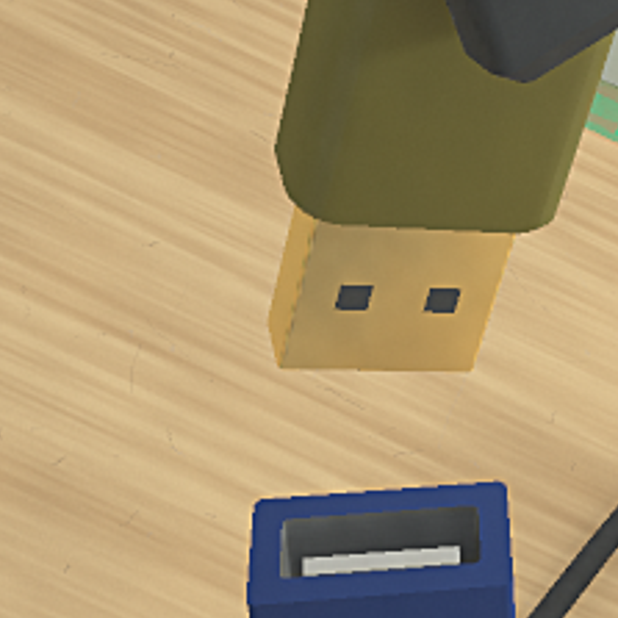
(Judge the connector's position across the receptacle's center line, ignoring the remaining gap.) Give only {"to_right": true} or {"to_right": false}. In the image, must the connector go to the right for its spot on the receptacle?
{"to_right": false}

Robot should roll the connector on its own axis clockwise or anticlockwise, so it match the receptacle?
clockwise

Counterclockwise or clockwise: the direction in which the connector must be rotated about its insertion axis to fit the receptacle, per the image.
clockwise

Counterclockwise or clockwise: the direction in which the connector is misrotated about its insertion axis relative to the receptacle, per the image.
counterclockwise

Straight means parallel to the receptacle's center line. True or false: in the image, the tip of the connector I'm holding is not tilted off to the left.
False

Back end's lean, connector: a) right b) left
a

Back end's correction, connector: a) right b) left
b

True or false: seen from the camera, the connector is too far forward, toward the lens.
False
